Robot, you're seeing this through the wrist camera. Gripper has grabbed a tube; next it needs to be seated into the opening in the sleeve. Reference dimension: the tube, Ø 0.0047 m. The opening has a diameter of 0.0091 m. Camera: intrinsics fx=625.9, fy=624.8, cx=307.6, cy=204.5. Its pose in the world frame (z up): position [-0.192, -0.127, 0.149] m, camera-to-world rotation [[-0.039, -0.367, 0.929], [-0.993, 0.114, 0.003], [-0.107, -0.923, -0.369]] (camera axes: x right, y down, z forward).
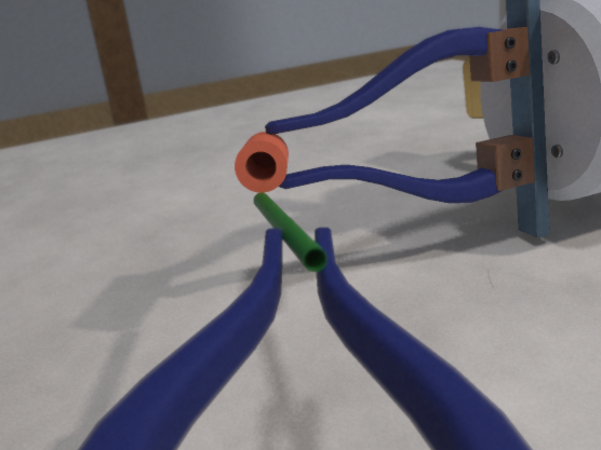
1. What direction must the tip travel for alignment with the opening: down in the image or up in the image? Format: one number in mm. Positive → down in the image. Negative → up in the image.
-9.8
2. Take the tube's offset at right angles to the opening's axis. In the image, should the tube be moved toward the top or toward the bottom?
Top
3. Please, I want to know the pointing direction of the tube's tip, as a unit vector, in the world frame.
[0.96, 0.19, -0.19]
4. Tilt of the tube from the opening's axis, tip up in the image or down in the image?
down
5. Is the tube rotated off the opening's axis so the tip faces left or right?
left
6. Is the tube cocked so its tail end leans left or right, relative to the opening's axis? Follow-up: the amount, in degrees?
11° right
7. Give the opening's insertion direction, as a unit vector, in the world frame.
[0.98, 0.00, -0.18]
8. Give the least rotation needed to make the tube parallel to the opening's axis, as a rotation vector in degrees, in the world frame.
[-2, -1, -11]
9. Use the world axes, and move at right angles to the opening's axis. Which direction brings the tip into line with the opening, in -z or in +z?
+z
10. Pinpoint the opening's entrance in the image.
(260, 166)
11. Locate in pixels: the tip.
(261, 200)
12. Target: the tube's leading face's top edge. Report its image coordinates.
(261, 192)
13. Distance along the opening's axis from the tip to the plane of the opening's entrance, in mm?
Unclear from nearly end-on: about 0 to 9 mm. A side view would help.
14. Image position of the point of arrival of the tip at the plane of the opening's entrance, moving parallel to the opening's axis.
(261, 199)
